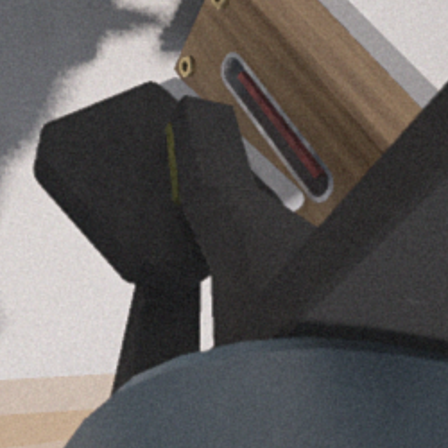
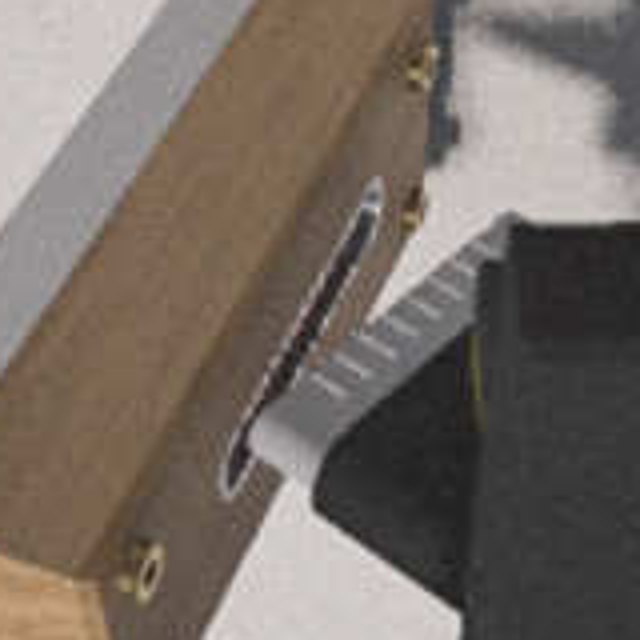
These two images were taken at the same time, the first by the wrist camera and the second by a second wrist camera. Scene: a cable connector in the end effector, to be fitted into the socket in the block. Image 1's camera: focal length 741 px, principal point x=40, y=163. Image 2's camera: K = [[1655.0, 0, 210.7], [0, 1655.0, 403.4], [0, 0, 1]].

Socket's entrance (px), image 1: x=272, y=122
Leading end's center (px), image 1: x=232, y=140
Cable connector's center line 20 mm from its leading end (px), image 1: x=161, y=178
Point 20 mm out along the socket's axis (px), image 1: x=181, y=131
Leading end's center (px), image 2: x=388, y=324
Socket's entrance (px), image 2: x=307, y=330
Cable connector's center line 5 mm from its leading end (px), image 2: x=437, y=353
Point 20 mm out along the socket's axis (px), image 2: x=537, y=395
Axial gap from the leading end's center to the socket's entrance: 7.2 mm
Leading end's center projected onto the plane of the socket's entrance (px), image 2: x=306, y=301
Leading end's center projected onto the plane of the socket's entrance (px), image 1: x=263, y=136
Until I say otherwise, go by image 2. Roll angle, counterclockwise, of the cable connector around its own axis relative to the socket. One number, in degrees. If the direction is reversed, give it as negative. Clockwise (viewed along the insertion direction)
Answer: -3
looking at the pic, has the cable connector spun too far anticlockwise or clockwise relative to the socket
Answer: clockwise
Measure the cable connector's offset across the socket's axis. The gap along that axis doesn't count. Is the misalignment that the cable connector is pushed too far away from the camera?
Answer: No
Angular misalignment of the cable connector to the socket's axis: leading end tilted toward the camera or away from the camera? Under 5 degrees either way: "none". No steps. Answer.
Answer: Away
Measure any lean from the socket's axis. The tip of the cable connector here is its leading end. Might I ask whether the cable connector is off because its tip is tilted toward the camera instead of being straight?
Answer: No
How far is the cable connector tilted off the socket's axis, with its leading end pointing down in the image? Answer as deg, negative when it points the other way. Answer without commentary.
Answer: -14
